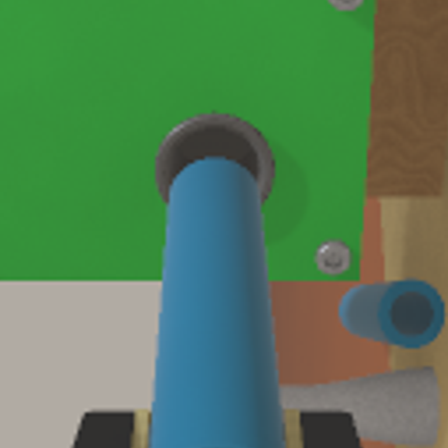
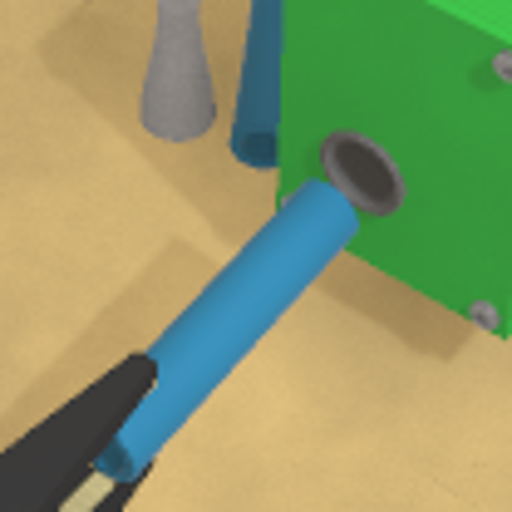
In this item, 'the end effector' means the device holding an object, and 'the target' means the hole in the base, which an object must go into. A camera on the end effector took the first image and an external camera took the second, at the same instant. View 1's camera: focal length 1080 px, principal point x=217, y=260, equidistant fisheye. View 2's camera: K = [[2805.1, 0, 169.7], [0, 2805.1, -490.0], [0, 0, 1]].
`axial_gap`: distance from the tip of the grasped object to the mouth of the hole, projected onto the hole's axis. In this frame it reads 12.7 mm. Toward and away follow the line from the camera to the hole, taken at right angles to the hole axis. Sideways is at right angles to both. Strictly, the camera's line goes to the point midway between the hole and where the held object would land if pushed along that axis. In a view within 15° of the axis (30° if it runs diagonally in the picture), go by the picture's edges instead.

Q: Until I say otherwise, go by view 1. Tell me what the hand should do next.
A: It's lined up and straight, so push it straight in.
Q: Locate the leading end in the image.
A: x=214, y=200
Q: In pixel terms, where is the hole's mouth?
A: x=214, y=173
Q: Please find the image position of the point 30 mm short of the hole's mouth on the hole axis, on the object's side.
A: x=214, y=245
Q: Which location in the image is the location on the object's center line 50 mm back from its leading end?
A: x=216, y=354
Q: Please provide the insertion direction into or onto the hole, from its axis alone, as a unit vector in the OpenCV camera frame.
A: [0.00, -0.46, 0.89]
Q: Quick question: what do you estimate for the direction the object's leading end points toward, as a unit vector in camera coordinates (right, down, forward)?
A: [-0.01, -0.46, 0.89]
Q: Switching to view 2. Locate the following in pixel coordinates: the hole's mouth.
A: x=359, y=175
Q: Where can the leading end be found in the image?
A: x=328, y=209
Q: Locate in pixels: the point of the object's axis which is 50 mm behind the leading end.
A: x=194, y=354
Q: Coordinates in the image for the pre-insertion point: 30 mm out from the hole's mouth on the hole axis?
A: x=283, y=257
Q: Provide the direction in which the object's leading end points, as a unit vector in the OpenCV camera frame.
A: [0.60, -0.44, 0.66]
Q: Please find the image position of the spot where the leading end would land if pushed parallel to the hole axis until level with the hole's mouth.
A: x=360, y=175
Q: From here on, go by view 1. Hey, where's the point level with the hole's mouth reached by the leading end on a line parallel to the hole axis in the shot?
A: x=214, y=172
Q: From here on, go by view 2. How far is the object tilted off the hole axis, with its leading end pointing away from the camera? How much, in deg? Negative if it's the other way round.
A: 0
